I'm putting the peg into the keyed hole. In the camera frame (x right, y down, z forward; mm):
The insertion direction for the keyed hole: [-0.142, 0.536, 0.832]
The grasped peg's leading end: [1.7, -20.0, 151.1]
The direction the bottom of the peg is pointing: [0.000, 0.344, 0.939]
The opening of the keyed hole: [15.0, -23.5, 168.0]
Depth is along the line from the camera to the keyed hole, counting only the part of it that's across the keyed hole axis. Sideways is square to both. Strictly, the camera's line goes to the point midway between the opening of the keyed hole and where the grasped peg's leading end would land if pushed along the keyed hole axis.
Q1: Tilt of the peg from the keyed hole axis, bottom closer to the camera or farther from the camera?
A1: farther
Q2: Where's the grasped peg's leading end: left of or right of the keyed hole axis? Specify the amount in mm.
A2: 11.7 mm left
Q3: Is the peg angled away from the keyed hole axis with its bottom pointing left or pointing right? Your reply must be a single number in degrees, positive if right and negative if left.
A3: 5
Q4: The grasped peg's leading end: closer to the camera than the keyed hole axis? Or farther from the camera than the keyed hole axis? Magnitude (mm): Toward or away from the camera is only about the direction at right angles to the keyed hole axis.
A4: 15.3 mm closer
